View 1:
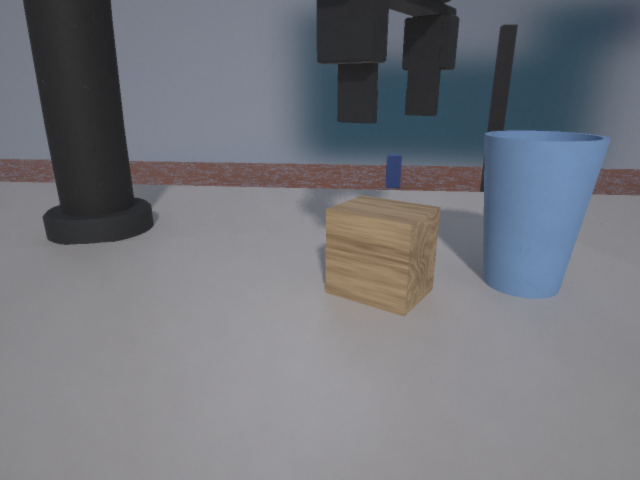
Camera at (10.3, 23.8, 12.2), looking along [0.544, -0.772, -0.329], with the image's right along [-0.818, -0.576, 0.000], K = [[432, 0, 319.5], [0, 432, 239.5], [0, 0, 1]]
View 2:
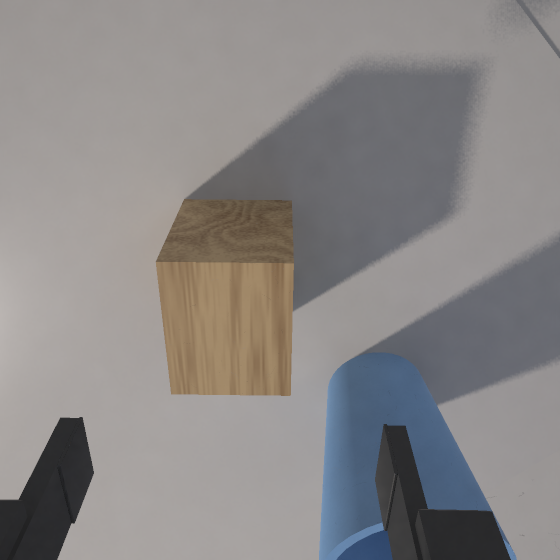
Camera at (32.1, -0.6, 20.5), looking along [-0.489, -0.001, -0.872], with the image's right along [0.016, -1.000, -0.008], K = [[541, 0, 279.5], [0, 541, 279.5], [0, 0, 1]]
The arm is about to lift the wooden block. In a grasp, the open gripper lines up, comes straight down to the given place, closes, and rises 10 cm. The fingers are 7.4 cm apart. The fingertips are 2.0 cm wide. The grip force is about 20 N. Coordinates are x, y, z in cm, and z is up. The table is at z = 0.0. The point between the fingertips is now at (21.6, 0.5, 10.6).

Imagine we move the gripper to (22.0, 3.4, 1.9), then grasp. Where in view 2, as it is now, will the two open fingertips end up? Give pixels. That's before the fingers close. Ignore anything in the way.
(85, 268) and (273, 273)

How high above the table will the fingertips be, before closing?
1.9 cm

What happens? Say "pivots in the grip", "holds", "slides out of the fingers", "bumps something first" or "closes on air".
bumps something first

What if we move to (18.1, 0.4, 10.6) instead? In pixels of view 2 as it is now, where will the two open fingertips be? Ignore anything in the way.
(112, 534) and (370, 540)

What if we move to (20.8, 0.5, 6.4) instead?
(132, 365) and (357, 371)

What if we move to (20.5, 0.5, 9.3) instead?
(109, 439) and (367, 445)

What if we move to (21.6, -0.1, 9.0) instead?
(127, 402) and (390, 408)
